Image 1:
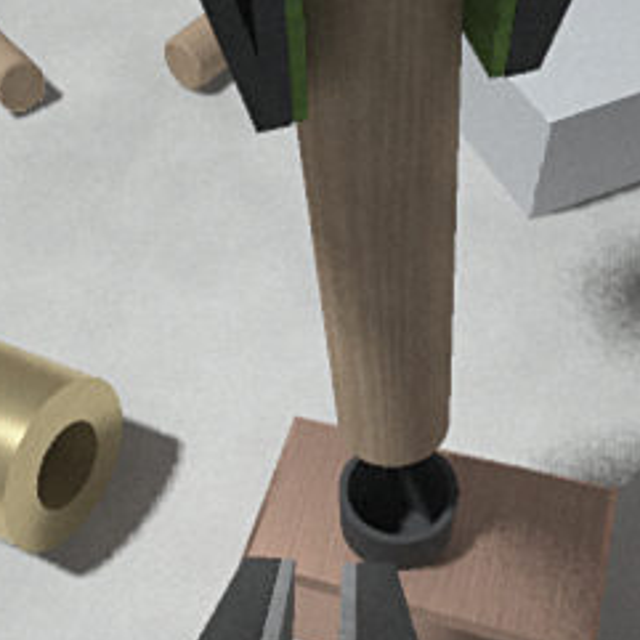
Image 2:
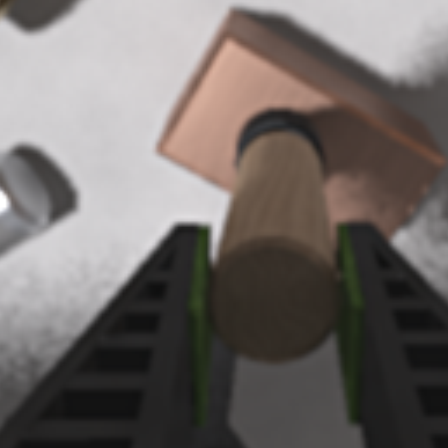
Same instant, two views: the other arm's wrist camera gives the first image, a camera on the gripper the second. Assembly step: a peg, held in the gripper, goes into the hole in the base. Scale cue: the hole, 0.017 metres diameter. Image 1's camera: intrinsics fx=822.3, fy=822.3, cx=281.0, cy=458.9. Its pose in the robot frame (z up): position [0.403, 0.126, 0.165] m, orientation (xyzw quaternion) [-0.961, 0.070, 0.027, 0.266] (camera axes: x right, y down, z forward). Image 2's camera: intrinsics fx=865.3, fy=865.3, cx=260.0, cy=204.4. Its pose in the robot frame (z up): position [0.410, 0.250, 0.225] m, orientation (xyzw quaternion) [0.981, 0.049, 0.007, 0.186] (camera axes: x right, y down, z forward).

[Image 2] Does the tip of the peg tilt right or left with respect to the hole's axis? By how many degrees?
1.3° right
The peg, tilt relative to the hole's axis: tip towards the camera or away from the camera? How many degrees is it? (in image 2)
6.7° away
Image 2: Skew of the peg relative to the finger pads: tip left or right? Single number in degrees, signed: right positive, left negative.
2.0
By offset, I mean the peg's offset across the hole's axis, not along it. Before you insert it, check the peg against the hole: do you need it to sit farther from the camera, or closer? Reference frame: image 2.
Farther
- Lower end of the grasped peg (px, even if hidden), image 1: (393, 425)
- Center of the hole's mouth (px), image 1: (398, 488)
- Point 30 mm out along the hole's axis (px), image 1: (405, 381)
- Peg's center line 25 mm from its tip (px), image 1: (387, 302)
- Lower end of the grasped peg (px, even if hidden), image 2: (279, 171)
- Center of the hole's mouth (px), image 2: (279, 163)
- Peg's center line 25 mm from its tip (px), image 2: (278, 202)
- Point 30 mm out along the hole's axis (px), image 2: (282, 215)
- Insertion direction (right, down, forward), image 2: [0.00, -0.37, 0.93]
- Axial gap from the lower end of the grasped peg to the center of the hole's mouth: 14 mm
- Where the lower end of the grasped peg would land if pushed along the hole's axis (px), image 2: (278, 149)
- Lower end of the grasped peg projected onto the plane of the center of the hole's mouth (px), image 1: (391, 472)
